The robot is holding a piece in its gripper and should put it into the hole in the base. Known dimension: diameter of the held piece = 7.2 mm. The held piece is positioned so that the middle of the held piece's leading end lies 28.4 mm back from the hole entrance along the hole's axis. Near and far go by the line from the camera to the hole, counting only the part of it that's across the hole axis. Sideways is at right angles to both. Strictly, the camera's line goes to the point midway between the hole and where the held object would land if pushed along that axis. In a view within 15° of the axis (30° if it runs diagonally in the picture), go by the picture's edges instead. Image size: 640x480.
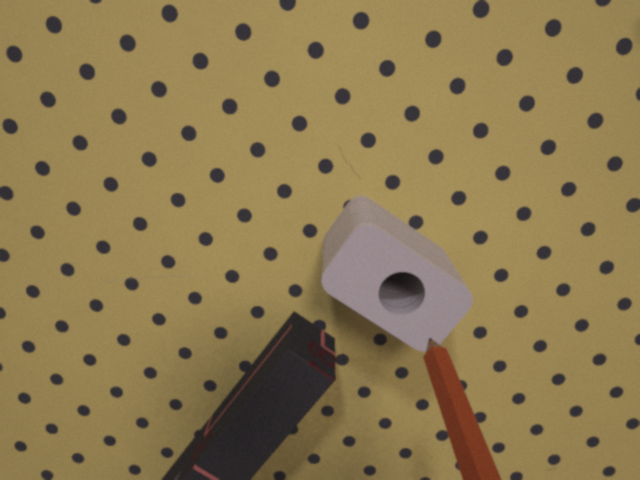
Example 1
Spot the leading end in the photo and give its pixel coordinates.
[430, 339]
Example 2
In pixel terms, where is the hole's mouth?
[401, 293]
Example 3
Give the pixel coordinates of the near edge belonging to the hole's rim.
[394, 273]
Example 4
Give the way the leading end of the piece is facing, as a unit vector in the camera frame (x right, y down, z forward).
[0.02, -0.30, 0.95]
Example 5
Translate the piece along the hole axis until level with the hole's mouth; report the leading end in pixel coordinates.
[414, 296]
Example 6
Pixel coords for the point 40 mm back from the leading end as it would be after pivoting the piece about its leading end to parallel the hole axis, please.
[465, 435]
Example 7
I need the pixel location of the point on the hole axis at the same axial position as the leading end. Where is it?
[415, 335]
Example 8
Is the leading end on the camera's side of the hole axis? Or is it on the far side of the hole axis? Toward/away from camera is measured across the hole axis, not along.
Far side
